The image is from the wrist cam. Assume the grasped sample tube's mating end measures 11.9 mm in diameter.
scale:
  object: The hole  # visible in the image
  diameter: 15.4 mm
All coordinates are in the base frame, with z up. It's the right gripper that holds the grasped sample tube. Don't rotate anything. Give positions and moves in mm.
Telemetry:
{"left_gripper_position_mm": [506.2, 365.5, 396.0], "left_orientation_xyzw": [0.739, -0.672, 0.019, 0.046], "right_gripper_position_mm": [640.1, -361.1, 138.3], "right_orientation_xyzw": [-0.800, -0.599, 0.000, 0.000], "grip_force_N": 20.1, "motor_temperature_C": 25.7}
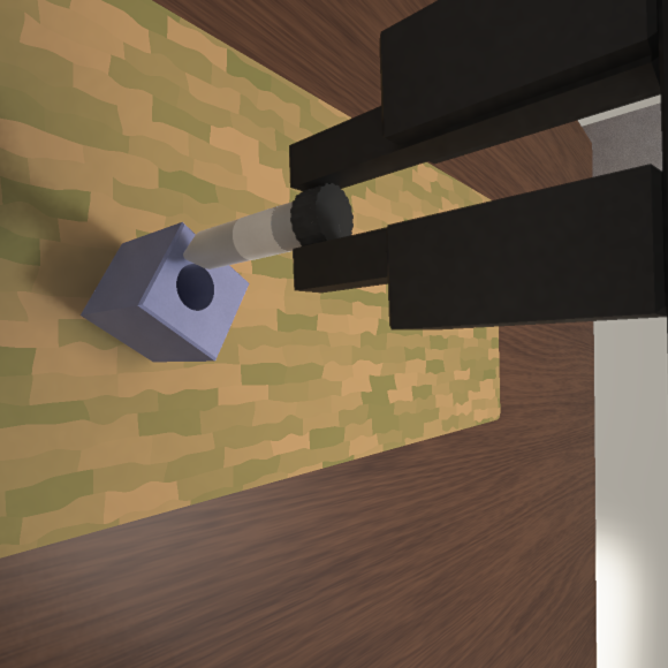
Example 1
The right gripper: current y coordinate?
-361.1
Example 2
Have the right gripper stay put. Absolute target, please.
[640.1, -361.1, 138.3]
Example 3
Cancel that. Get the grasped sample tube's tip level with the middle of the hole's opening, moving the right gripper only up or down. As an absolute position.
[640.1, -361.1, 138.1]
